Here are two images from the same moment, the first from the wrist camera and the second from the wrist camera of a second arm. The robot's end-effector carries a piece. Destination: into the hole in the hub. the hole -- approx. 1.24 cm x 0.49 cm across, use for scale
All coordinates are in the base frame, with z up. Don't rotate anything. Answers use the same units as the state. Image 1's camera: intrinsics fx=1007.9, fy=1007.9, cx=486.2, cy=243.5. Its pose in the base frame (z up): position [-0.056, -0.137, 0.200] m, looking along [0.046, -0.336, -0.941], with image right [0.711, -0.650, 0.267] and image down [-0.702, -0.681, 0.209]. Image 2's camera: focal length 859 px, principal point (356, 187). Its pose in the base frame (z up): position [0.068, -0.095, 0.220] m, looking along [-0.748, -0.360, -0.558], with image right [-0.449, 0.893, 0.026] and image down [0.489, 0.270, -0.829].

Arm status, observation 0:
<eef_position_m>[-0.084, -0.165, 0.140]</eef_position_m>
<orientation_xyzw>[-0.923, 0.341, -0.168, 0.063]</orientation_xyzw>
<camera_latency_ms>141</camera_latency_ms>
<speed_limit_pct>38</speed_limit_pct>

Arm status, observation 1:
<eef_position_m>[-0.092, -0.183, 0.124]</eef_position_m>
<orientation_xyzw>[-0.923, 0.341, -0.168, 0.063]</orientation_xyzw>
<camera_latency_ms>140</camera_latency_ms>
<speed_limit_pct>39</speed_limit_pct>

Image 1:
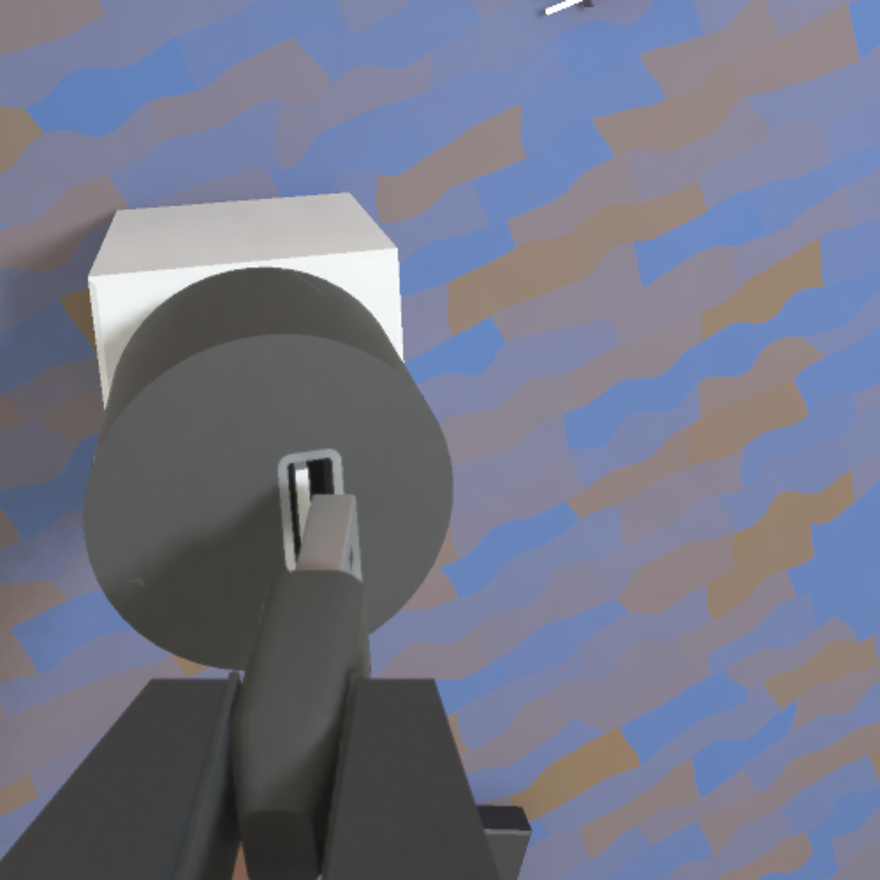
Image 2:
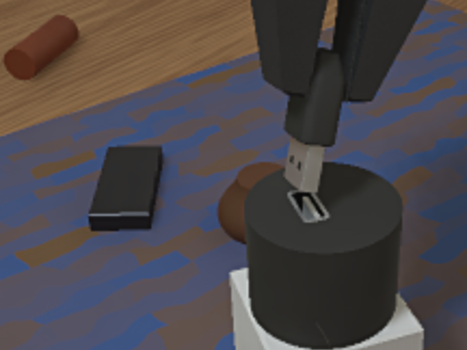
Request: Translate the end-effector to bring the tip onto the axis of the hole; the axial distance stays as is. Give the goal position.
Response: [-0.093, -0.182, 0.124]
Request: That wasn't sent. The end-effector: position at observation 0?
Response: [-0.084, -0.165, 0.140]
